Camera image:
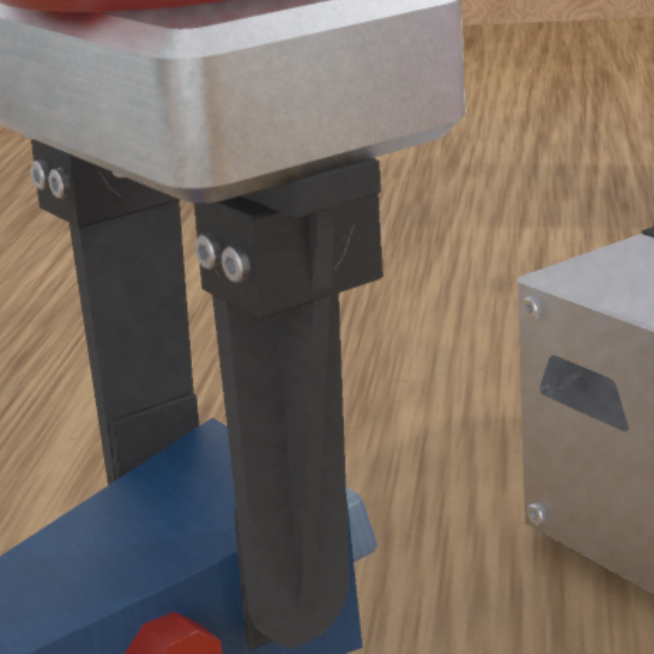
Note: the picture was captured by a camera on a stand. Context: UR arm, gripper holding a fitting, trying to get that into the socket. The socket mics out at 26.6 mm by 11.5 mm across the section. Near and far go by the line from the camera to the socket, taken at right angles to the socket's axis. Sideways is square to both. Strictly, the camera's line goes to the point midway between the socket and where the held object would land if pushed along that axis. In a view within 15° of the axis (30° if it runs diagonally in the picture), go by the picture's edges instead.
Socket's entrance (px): (582, 389)
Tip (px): (335, 501)
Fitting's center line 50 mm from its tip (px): (127, 603)
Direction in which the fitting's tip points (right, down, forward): [0.83, -0.26, 0.49]
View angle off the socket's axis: 50°
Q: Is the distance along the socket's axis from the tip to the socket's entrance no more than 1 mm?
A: No
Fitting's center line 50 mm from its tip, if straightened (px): (123, 591)
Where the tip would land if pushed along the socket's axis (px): (573, 401)
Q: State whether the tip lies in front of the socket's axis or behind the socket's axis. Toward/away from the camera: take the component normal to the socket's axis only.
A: Behind
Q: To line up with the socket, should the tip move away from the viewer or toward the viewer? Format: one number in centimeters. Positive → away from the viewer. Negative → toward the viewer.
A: -0.4
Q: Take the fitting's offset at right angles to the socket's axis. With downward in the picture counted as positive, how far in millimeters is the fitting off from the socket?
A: +2 mm
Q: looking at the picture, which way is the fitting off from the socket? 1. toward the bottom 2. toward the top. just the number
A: 1
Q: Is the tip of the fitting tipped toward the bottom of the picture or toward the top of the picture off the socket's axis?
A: Up
